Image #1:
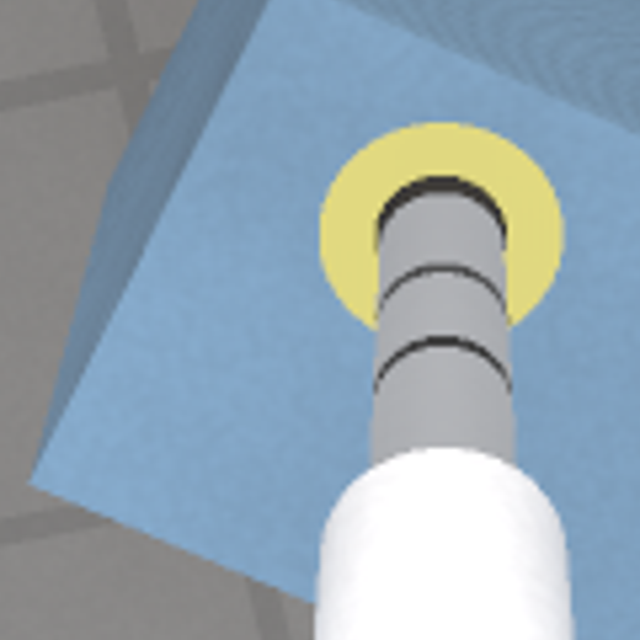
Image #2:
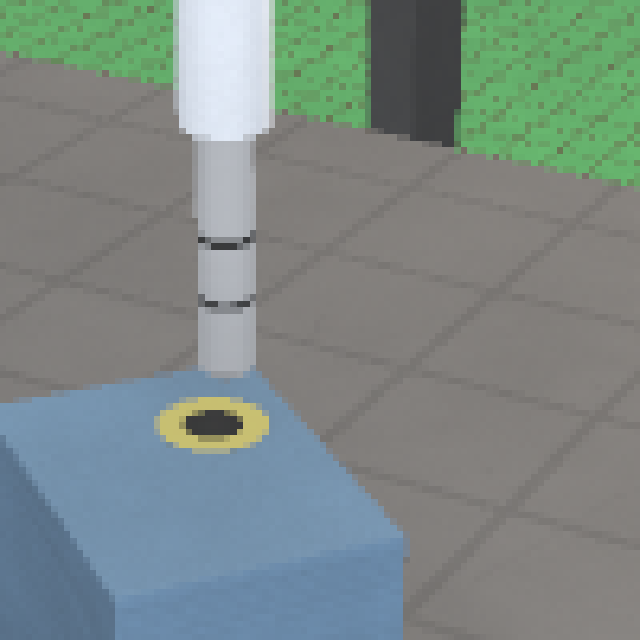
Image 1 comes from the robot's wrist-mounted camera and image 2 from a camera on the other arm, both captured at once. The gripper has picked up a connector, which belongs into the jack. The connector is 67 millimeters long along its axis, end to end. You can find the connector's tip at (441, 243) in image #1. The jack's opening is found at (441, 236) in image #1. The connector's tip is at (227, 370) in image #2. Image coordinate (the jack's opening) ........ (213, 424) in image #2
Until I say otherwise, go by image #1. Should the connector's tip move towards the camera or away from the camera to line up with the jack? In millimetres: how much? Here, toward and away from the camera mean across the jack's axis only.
2.4 mm away
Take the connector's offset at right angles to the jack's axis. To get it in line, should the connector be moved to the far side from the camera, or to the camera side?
To the far side from the camera, 2.4 mm.
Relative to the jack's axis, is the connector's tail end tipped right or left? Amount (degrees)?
0°
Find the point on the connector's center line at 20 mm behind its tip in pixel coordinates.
(442, 437)
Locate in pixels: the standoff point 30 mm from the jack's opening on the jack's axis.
(442, 534)
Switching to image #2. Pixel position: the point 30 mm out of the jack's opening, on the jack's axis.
(210, 180)
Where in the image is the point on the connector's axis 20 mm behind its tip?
(225, 208)
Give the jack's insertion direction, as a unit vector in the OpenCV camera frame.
[-0.02, 0.88, 0.48]
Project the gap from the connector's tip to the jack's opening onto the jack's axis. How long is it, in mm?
6.0 mm
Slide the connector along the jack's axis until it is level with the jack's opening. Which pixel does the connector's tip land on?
(227, 416)
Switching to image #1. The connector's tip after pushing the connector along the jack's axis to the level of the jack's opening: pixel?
(441, 194)
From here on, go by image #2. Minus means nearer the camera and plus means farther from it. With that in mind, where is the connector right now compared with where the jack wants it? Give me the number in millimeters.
+1.7 mm
